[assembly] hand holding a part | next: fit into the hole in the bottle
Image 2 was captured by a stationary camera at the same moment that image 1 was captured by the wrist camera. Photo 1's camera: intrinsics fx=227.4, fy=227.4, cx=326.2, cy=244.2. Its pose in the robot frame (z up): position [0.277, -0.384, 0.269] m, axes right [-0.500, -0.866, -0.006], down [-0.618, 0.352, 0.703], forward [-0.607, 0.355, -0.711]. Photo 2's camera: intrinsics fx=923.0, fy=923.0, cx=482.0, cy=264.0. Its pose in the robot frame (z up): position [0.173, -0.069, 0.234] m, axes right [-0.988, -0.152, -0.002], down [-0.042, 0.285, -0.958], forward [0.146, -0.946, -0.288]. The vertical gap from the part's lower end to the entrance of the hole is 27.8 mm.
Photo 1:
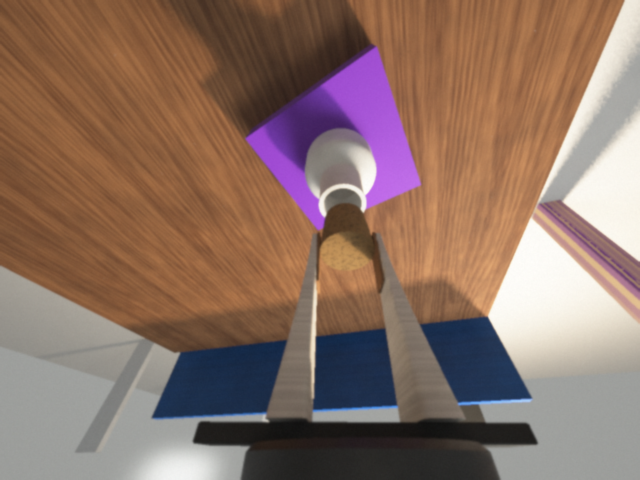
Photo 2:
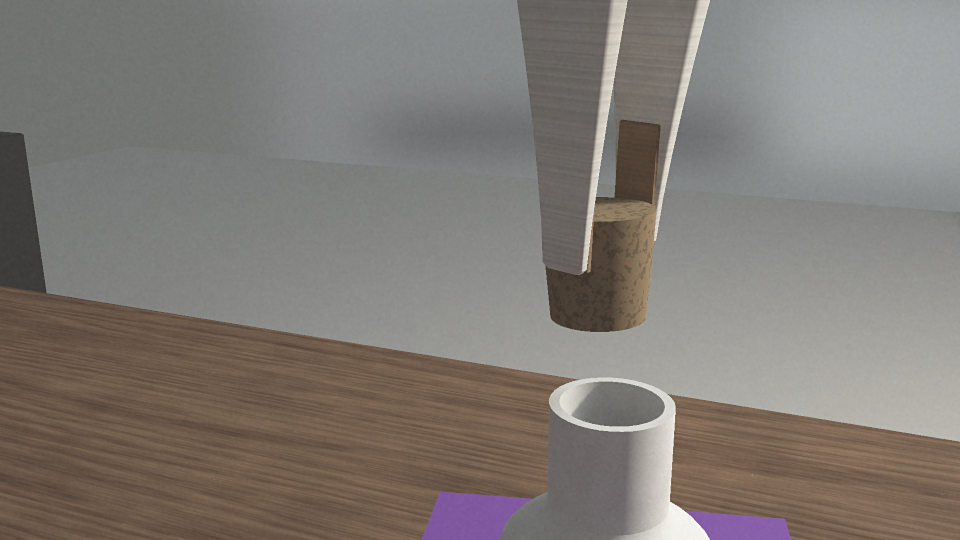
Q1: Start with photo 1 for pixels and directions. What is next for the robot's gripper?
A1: Shift the part 0.7 mm to the left and 6.2 mm further from the camera. Then push it straight in.
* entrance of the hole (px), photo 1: [342, 205]
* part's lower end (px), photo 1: [344, 220]
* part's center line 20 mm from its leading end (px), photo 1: [346, 237]
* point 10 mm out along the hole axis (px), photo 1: [343, 212]
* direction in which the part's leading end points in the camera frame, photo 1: [0.01, -0.68, 0.73]
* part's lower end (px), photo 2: [597, 315]
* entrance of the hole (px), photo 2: [611, 402]
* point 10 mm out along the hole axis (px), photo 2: [613, 373]
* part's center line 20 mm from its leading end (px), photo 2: [598, 253]
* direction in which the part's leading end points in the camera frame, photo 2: [0.03, 0.96, 0.27]
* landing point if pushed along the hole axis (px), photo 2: [594, 397]
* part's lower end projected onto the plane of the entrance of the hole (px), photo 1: [342, 198]
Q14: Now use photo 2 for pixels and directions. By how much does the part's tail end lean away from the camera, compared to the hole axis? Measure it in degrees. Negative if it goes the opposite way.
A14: 1
